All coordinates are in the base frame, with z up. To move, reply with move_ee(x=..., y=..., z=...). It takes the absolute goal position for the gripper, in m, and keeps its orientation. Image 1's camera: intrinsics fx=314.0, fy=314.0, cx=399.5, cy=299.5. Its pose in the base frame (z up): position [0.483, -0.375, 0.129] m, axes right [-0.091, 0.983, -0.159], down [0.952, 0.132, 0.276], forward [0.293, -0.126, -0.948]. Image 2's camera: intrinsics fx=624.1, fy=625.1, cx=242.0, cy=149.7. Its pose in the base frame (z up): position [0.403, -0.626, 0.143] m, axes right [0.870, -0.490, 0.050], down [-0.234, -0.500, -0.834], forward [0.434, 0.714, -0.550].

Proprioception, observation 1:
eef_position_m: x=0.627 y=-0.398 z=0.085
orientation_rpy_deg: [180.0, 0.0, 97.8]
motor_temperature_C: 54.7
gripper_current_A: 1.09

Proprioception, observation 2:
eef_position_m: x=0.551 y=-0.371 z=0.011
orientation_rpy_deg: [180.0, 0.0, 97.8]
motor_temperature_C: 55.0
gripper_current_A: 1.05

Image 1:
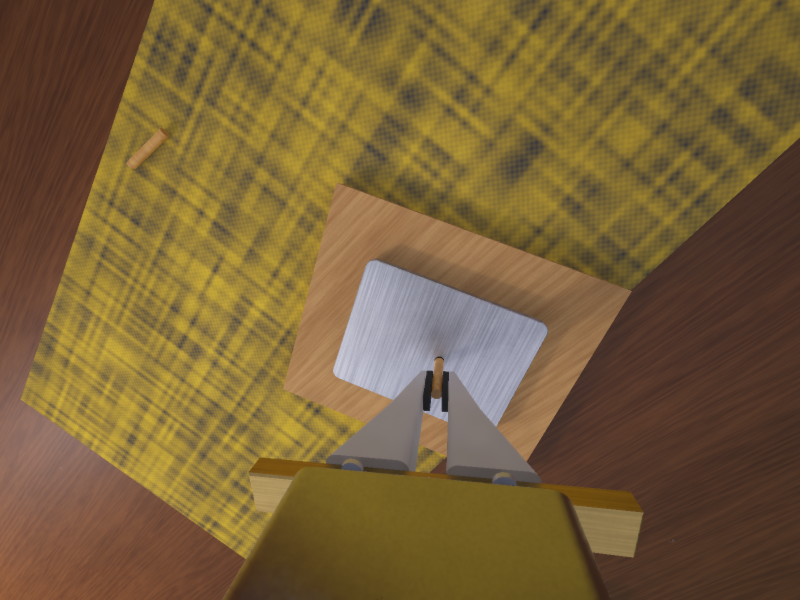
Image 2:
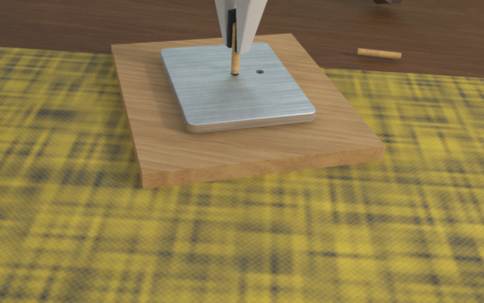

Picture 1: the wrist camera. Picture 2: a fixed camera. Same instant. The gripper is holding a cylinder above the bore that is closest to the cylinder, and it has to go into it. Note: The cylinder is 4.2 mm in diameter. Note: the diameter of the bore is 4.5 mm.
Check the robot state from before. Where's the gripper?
x=0.551 y=-0.371 z=0.011
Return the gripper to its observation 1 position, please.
move_ee(x=0.627, y=-0.398, z=0.085)
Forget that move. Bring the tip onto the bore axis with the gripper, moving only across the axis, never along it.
move_ee(x=0.551, y=-0.371, z=0.011)
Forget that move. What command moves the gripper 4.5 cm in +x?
move_ee(x=0.596, y=-0.371, z=0.011)
